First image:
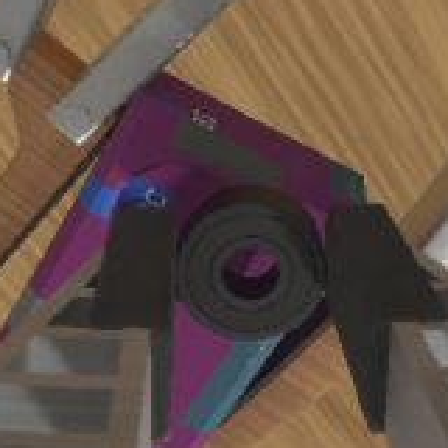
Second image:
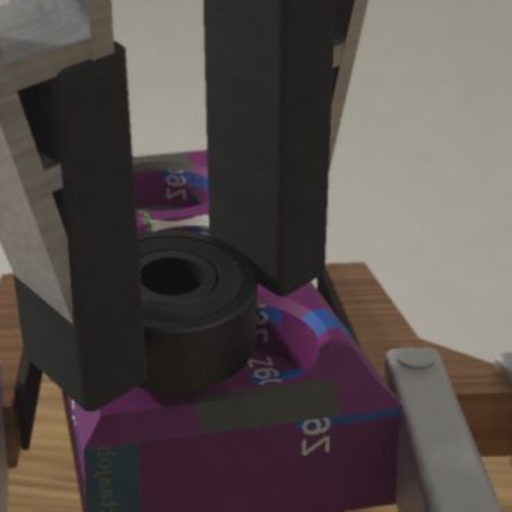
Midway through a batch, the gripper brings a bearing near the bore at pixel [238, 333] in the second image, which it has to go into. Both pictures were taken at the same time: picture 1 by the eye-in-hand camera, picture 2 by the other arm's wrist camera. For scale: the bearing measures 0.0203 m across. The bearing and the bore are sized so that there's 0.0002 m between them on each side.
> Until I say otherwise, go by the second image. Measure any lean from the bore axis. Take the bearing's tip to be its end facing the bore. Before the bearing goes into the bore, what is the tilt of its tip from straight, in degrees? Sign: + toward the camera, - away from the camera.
-8°

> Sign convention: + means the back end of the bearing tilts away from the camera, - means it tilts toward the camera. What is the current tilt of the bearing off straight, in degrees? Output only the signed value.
-8

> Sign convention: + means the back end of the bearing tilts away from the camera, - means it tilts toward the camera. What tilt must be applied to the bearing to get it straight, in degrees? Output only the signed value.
+8

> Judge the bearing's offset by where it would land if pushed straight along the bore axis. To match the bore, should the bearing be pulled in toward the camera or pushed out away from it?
Pushed out

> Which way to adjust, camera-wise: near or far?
Far.

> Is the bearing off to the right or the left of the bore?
It's off to the left.

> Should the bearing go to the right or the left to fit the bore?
It should go to the right.
